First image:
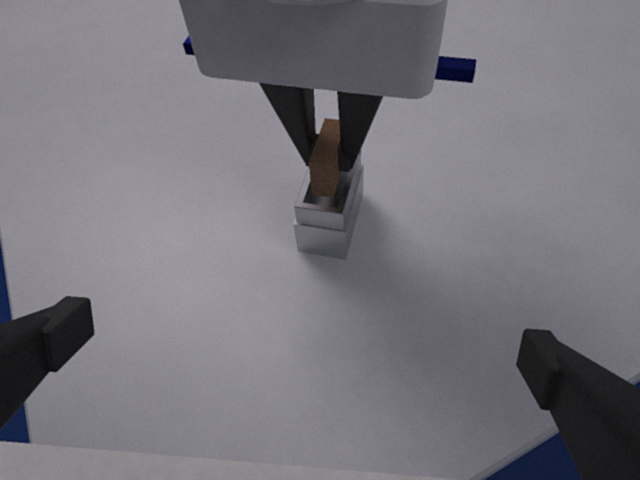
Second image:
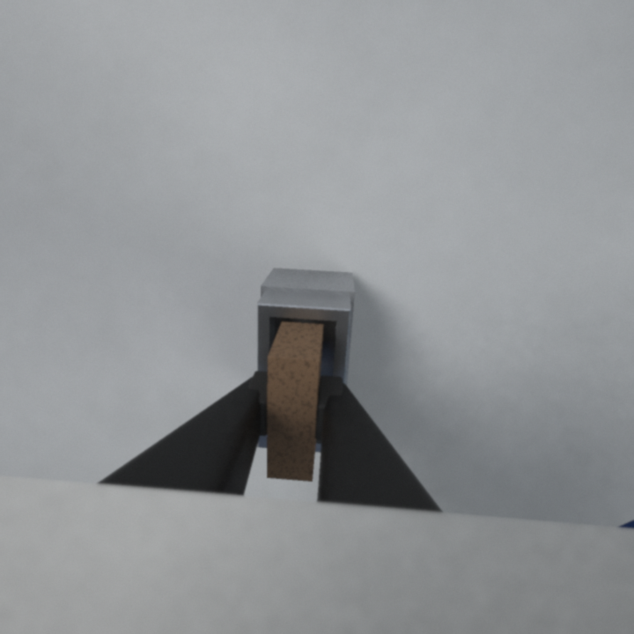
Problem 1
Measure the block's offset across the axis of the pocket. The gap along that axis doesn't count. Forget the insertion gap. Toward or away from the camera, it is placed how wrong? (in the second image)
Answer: Too much toward the camera
